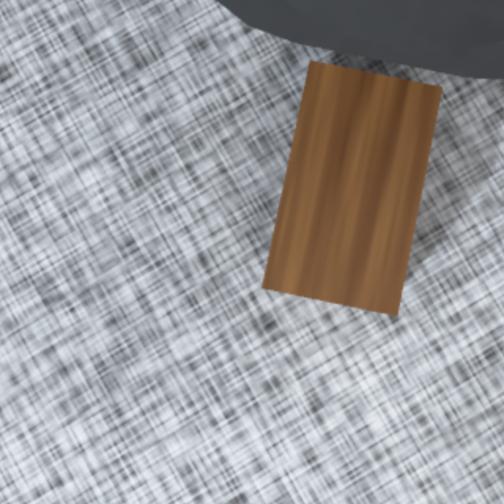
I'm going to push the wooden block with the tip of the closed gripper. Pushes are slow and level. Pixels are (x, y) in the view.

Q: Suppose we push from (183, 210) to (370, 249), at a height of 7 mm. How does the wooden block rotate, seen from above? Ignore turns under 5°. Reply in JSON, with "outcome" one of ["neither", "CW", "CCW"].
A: {"outcome": "CCW"}
